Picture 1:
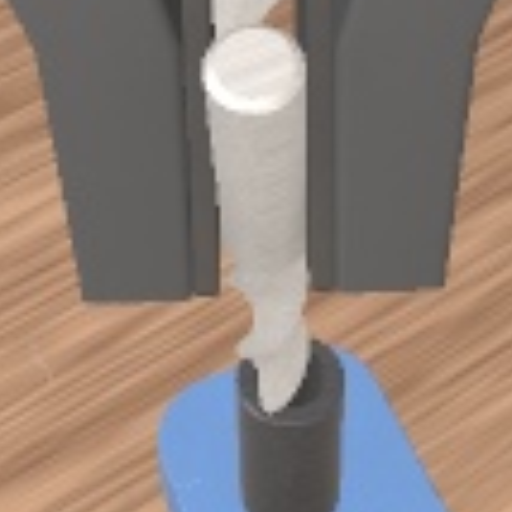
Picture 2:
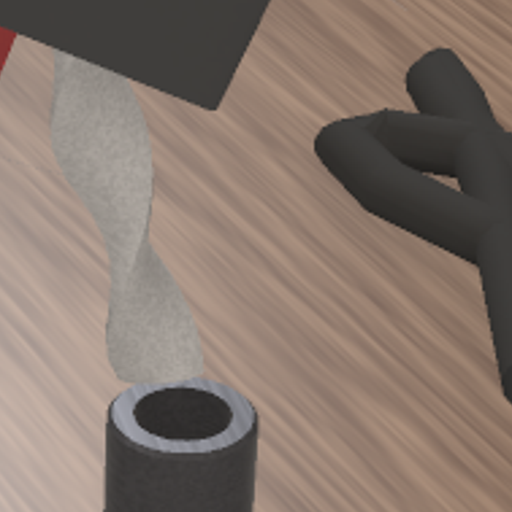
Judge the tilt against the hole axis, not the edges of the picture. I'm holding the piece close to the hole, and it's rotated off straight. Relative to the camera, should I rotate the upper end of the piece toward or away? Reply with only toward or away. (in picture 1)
away
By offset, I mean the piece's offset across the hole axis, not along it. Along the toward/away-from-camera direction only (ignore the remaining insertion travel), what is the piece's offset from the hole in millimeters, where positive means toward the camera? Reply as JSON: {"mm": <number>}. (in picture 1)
{"mm": 2.0}
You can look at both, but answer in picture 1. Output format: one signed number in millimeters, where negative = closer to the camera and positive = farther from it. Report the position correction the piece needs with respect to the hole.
2.0
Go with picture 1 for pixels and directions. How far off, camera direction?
2.0 mm too close to the camera.
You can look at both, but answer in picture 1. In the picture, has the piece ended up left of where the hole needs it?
Yes
